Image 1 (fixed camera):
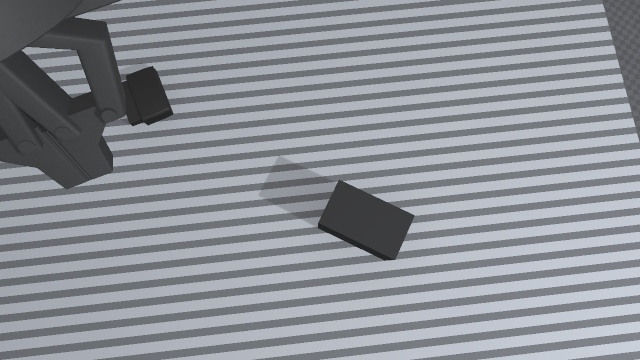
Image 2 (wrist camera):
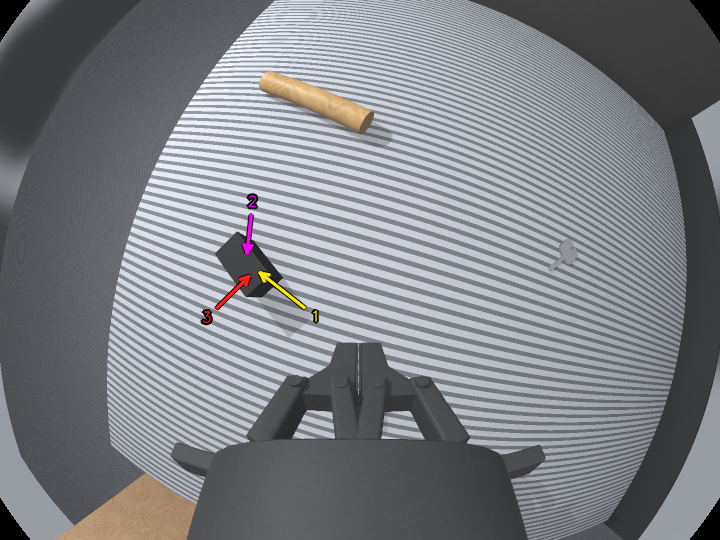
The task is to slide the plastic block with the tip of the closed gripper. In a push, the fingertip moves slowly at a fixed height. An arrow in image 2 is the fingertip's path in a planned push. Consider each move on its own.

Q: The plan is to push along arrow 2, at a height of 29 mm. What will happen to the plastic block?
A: It slides, and turns counterclockwise by about 20° (seen from above).

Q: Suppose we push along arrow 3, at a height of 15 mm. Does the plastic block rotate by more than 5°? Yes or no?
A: Yes

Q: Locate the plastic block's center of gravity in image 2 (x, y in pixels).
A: [249, 266]
